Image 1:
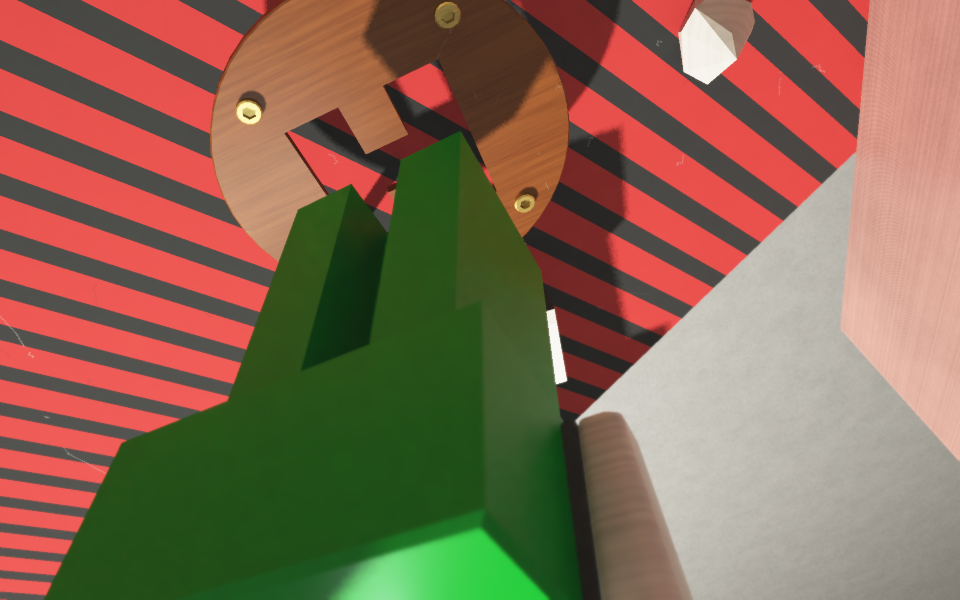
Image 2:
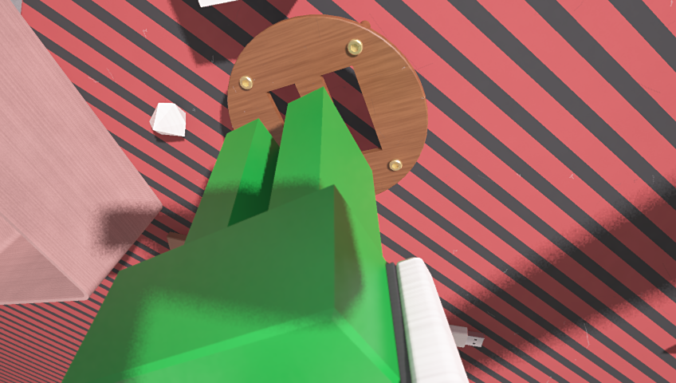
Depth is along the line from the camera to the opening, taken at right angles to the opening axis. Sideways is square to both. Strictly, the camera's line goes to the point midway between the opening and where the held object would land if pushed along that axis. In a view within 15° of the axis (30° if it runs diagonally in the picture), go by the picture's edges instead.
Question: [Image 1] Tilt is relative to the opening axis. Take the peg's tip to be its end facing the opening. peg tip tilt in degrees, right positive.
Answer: 11
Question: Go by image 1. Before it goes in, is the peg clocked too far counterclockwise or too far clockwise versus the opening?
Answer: counterclockwise
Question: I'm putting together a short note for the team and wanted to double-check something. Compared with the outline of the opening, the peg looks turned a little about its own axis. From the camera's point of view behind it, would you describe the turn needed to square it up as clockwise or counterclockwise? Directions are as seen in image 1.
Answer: Clockwise
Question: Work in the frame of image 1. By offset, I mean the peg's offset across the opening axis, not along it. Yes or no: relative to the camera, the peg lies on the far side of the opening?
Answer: Yes
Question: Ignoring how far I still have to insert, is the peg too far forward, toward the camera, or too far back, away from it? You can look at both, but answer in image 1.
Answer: It's too far back.
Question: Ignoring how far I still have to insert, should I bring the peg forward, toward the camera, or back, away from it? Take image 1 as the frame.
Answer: I should bring it forward.
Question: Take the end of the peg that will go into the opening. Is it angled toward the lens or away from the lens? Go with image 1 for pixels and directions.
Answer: Away from the lens
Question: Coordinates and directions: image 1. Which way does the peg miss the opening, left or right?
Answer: right
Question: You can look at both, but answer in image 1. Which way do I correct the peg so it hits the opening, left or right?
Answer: left
